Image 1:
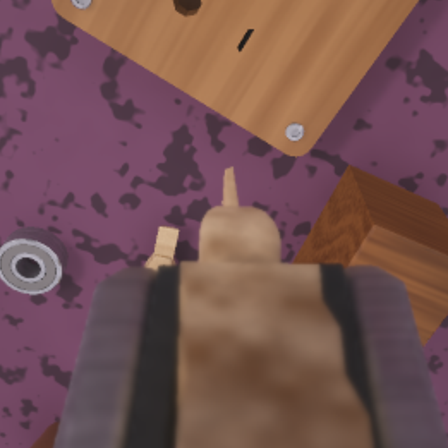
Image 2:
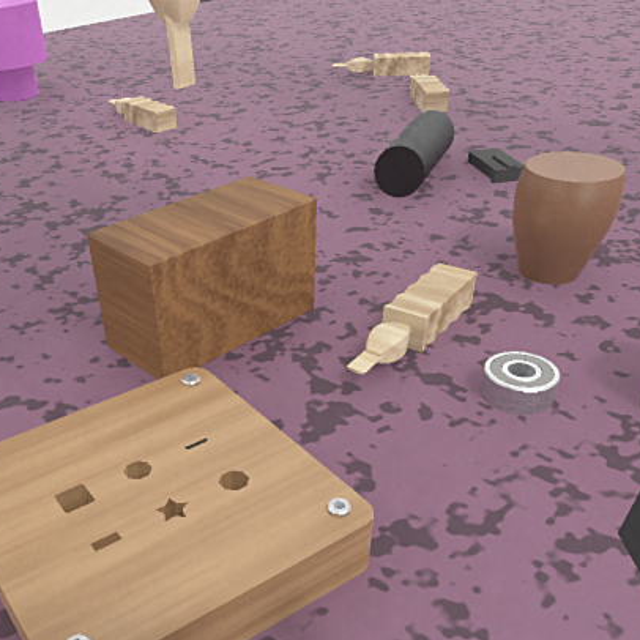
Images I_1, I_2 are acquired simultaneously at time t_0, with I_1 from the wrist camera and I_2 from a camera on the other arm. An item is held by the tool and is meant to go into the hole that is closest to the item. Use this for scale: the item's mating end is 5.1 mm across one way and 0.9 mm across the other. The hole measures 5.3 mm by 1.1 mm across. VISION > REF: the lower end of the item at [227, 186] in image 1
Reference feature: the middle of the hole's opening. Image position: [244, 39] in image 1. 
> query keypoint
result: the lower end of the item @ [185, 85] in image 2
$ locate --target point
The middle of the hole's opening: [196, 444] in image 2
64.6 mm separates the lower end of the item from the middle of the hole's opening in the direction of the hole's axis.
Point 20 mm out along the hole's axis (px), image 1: [245, 61]
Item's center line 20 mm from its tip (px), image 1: [240, 296]
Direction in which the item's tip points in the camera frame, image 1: [-0.10, -0.52, 0.85]
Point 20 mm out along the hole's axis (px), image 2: [187, 358]
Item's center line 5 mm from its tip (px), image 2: [181, 46]
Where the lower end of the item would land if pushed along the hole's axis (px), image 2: [214, 435]
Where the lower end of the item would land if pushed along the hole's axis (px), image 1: [234, 58]

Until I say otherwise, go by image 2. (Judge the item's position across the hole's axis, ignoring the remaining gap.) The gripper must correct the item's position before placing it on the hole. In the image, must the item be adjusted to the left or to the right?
To the left

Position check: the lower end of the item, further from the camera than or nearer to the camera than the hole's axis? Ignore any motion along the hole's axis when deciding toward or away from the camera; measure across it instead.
Further

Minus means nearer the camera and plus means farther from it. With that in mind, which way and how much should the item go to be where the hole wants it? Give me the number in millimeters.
-2.2 mm

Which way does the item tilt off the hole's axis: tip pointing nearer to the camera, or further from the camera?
Nearer

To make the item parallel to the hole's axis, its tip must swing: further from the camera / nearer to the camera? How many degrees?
4.8 deg further

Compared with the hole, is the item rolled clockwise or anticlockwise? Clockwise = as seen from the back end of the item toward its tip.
Anticlockwise

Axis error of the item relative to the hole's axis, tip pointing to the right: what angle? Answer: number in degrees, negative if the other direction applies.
+2.3

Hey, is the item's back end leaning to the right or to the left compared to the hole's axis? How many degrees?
2.3 deg left

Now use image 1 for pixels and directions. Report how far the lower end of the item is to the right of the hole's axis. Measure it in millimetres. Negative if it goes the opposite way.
-2.2

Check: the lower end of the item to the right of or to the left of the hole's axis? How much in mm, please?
2.2 mm left
